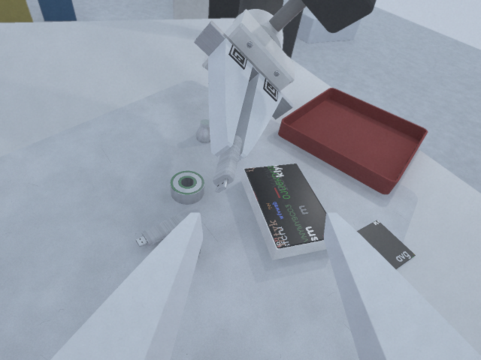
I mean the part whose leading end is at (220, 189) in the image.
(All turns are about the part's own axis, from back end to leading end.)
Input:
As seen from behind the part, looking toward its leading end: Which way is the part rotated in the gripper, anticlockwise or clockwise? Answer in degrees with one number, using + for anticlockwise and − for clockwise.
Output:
4.6
